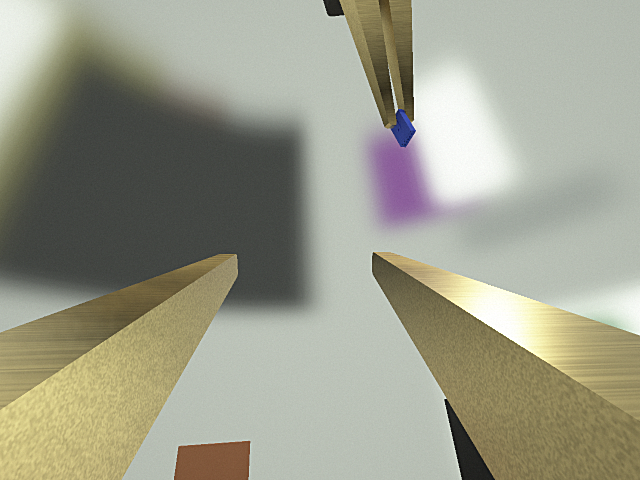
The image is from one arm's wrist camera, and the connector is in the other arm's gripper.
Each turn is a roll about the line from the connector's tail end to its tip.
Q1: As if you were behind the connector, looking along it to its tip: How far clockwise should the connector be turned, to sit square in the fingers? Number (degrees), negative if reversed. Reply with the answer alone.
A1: 15
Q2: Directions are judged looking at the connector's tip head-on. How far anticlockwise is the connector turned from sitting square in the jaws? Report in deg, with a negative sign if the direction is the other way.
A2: -15
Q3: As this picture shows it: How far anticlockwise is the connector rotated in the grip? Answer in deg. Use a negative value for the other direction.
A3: -15
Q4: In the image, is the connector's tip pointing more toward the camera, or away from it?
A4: toward
